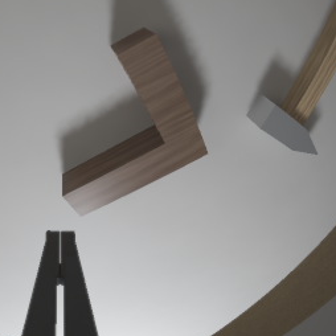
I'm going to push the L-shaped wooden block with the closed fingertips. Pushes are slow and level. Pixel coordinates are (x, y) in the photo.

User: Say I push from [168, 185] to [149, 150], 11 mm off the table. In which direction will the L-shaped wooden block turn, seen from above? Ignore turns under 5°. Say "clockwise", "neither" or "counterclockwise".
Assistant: neither
